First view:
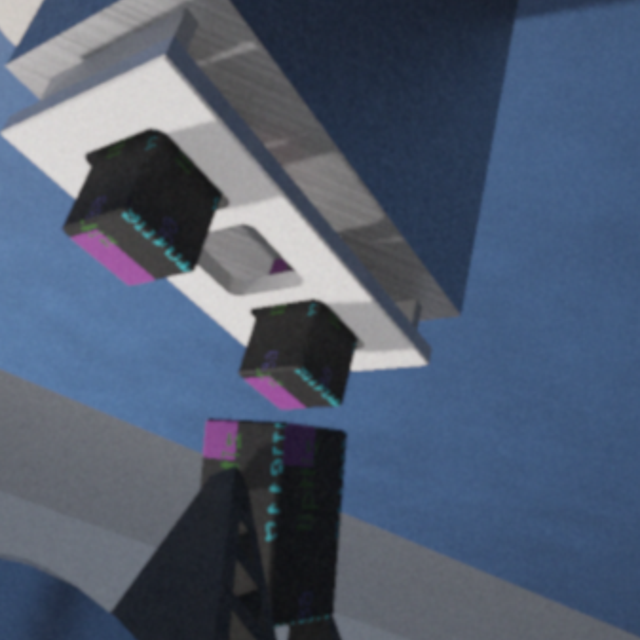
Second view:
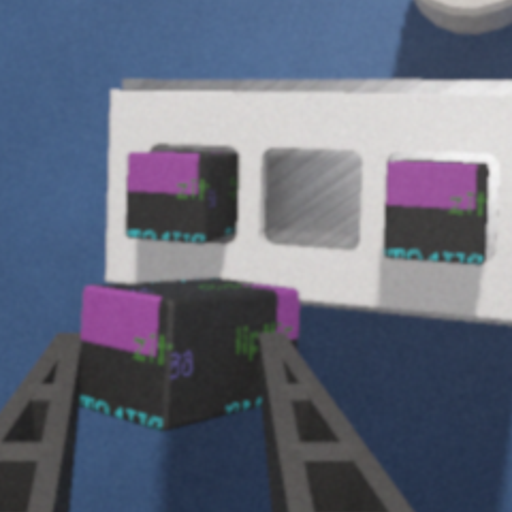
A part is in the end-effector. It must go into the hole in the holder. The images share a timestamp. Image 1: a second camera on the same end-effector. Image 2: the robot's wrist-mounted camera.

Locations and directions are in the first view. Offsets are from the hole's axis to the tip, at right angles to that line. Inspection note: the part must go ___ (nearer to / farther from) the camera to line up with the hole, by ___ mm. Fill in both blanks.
Farther from, 13 mm
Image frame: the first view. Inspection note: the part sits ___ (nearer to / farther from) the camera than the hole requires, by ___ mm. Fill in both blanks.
Nearer to, 13 mm
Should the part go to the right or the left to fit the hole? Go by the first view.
It should go to the left.
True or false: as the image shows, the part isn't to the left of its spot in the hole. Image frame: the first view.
True
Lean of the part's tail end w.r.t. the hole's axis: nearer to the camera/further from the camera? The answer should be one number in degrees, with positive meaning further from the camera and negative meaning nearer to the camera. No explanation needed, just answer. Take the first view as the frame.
18.2
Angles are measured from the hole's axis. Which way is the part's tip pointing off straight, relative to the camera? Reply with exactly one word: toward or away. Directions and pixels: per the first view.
toward
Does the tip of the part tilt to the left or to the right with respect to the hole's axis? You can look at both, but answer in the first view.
left
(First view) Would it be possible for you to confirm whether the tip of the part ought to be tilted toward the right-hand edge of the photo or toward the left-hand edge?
It ought to be tilted toward the right-hand edge.
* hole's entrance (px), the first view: (240,263)
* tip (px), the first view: (277,424)
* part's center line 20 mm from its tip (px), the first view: (266,548)
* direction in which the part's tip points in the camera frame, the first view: [0.08, -0.99, 0.09]
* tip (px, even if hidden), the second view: (254,335)
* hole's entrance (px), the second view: (309,199)
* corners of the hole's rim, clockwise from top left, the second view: (261,146), (363,149), (359,254), (258,246)
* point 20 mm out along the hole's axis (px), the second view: (286,206)
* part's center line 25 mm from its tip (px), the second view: (146,351)
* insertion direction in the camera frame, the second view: [0.35, -0.03, 0.94]
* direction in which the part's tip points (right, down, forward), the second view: [0.67, 0.06, 0.74]
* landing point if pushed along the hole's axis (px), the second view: (300,297)
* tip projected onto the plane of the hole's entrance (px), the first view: (326,249)
